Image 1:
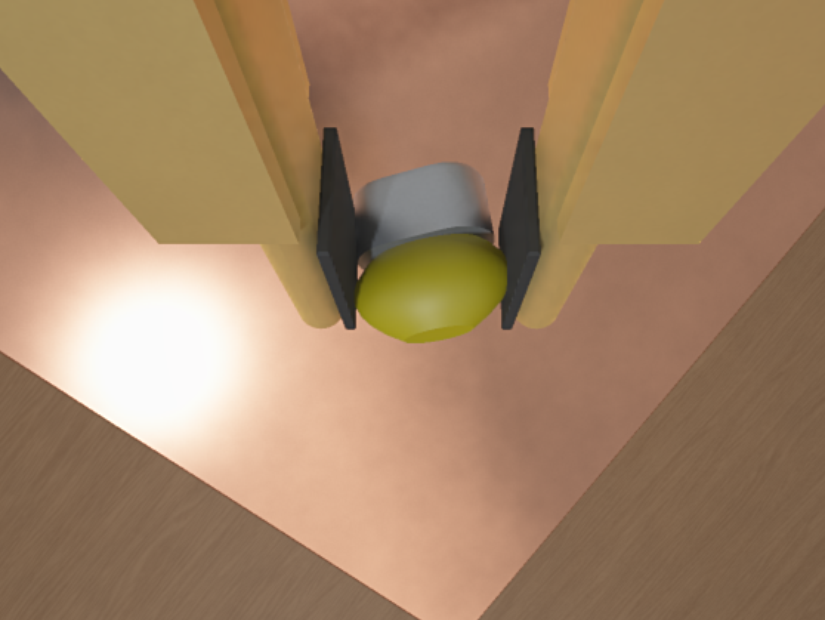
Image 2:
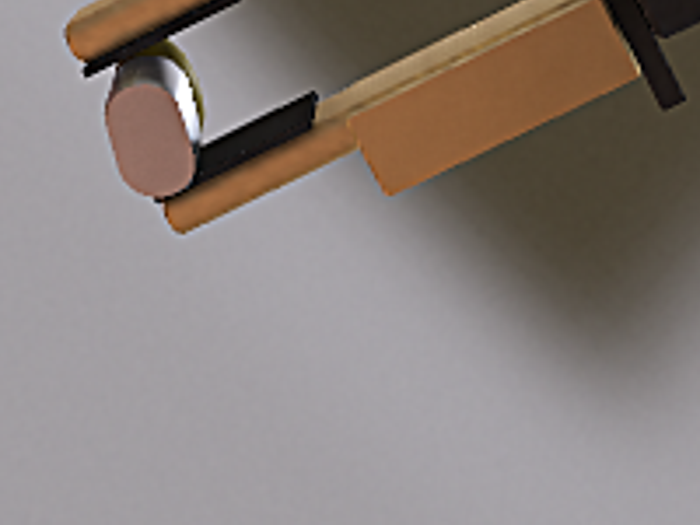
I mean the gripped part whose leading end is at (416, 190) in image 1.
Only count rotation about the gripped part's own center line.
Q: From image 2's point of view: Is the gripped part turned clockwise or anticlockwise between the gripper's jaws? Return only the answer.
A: Clockwise

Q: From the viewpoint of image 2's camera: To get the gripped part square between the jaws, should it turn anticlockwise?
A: Yes

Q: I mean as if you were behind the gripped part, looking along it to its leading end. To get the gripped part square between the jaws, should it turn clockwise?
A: Yes

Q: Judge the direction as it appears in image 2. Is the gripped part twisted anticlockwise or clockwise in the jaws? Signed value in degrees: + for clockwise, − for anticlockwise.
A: 16
